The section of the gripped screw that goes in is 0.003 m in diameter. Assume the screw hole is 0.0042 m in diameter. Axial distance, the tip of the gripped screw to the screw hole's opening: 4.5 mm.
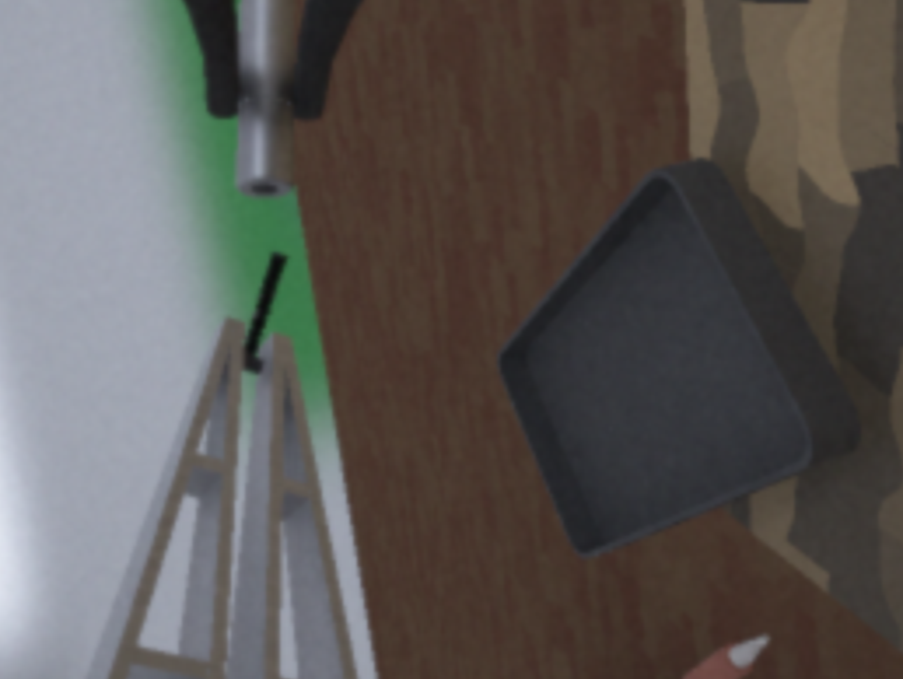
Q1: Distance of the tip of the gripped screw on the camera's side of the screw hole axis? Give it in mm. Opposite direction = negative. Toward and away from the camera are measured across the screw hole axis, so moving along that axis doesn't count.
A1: -16
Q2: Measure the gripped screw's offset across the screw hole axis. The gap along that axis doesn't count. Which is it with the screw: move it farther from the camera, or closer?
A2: Move it closer to the camera, 16 mm.
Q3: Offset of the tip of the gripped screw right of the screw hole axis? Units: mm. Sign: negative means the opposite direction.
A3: 2
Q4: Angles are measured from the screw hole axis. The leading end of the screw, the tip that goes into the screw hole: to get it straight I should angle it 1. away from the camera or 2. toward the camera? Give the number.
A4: 1
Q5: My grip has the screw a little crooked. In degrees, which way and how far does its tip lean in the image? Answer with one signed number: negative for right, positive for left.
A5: -17°
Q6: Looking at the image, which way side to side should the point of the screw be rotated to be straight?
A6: Left
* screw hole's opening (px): (264, 189)
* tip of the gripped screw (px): (279, 254)
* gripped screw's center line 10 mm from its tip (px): (260, 315)
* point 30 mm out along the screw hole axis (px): (261, 401)
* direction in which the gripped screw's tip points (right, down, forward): [0.30, -0.94, 0.15]
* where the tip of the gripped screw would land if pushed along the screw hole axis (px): (280, 226)
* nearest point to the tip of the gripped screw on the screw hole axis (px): (264, 219)
